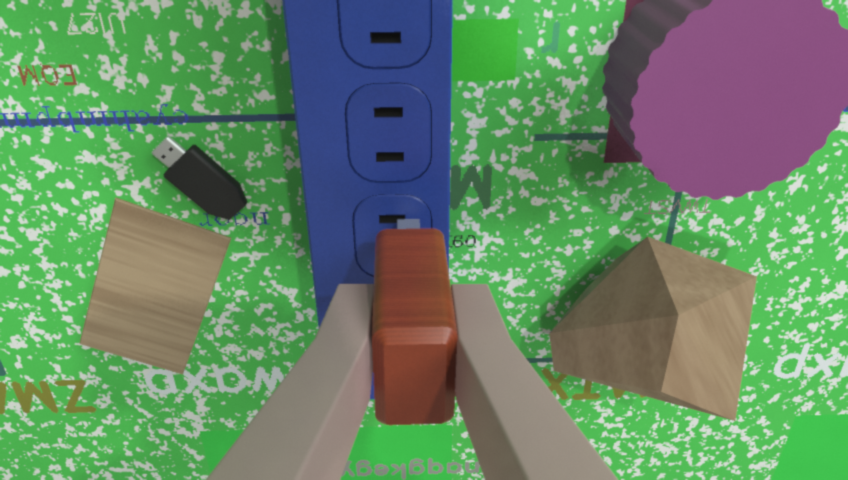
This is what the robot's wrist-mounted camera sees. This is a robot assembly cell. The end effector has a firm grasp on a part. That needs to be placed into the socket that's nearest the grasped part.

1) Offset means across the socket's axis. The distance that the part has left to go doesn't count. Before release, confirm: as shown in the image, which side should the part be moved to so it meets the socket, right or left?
Left
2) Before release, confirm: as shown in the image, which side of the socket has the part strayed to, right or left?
Right
